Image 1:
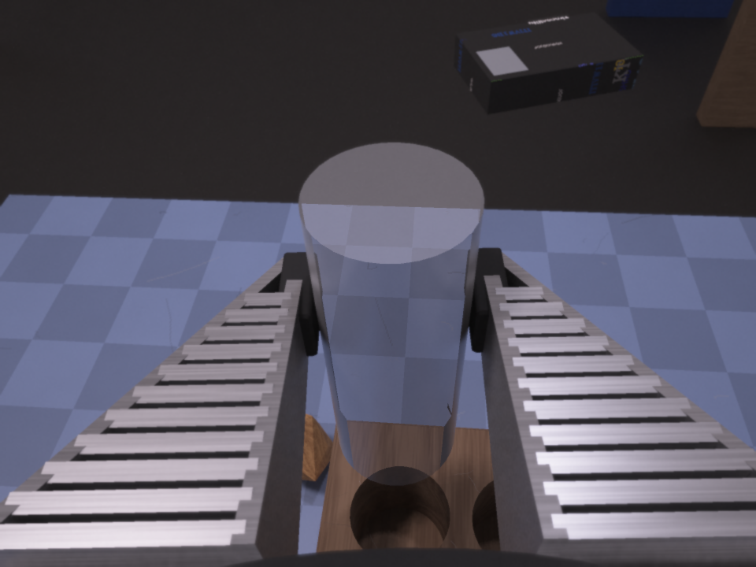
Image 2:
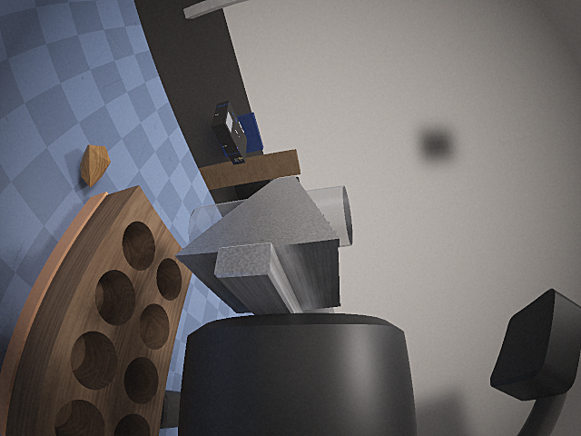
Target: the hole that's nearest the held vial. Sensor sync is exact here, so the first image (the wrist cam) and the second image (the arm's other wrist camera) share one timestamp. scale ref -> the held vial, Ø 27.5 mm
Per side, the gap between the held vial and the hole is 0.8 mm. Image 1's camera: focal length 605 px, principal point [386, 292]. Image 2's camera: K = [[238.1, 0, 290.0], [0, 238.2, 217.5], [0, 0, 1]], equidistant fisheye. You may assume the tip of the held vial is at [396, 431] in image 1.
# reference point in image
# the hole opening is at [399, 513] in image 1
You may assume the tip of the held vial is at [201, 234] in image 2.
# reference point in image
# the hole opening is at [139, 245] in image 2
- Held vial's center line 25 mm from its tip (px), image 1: [395, 373]
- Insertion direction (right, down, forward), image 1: [0.02, 0.66, 0.75]
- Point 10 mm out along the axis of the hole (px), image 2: [151, 244]
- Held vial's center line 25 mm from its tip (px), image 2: [247, 228]
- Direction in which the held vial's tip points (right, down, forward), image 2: [-0.98, 0.13, 0.13]
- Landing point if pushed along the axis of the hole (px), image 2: [140, 241]
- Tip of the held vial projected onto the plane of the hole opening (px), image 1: [398, 504]
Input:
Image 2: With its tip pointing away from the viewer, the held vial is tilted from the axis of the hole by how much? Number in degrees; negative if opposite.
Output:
0
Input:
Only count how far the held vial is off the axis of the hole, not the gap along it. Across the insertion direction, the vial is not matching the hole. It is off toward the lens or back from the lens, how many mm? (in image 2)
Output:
Back from the lens, 1.4 mm.
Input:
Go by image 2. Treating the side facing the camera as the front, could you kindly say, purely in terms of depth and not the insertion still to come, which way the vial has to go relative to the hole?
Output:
Toward the front
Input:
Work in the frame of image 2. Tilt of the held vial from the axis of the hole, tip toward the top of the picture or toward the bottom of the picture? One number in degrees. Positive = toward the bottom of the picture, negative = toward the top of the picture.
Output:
0
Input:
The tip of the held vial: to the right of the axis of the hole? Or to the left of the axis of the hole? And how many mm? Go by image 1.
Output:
Left, 0.5 mm
